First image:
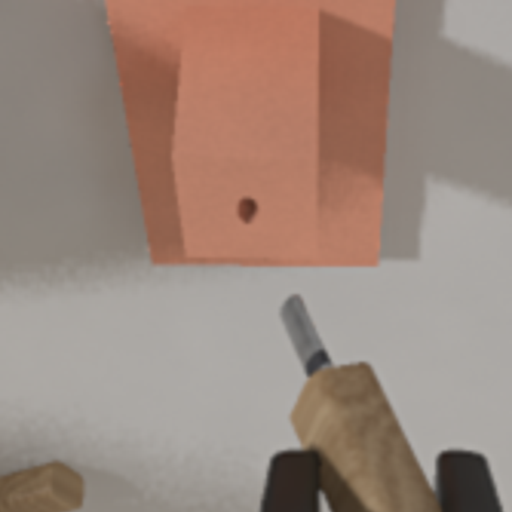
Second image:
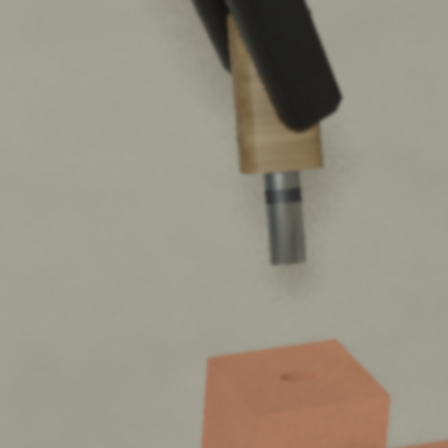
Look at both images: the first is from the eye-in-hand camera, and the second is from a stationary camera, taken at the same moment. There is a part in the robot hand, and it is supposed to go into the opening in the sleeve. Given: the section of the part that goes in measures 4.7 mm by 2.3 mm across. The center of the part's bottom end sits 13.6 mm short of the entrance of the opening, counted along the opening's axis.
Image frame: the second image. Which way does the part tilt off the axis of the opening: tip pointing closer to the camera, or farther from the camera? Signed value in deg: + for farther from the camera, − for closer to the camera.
-20
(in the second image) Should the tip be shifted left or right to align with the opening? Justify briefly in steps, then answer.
Tip at (288, 263), opening at (298, 376)
Gap along the axis ≈ 13.6 mm
Pushed straight in, it lands at (281, 358)
Its miss has a component of 18.4 px left
Scale that way ≈ 7.83 px/mm
Offset = 18.4 / 7.83 = 2.3 mm
=> Right
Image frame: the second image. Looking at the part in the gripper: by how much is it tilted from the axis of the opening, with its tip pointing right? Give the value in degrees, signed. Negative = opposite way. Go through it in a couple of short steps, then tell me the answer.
Tip at (288, 263)
10 mm back along its center line: (282, 185)
If it were straight, that would be at (294, 192)
The difference has a component of 12.4 px left
At about 7.93 px/mm, that's 12.4 / 7.93 = 1.6 mm
Its tail end leans asin(1.6 / 10) = 9° that way, so its tip points right
=> +9
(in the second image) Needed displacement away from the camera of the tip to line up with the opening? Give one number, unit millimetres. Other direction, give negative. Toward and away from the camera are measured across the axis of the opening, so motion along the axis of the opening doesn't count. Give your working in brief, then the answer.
The second image: tip at (288, 263), opening at (298, 376)
The first image: tip at (290, 306), opening at (248, 210)
Let g be the gap along the axis, d the offset away from the second image's camera, and s the offset to the right in the second image
s ≈ -2.4 mm
In the second image it looks 14.1 mm out along the axis: 0.88 g + 0.47 d = 14.1
In the first image it looks 5.1 mm across the axis (right is positive): 0.92 d - 0.39 s = 5.1
Solving: g = 13.6 mm, d = 4.5 mm
=> -4.5
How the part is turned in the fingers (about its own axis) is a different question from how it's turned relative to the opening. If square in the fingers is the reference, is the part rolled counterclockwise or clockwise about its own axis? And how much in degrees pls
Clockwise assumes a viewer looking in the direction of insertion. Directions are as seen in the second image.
Clockwise, 17 degrees
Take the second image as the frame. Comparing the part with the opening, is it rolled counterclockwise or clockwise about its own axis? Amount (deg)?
Clockwise, 17 degrees
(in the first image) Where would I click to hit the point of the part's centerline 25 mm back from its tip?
(378, 495)
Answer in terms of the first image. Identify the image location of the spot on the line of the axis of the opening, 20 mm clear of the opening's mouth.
(241, 354)
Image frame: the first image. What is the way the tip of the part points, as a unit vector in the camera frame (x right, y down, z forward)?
[-0.39, -0.79, 0.47]
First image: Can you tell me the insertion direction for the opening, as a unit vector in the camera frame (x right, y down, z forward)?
[-0.01, -0.84, 0.54]
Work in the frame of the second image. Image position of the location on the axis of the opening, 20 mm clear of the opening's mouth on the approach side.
(309, 235)
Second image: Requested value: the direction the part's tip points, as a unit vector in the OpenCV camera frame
[0.08, 1.00, 0.05]
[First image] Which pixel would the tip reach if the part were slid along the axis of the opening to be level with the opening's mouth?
(292, 211)
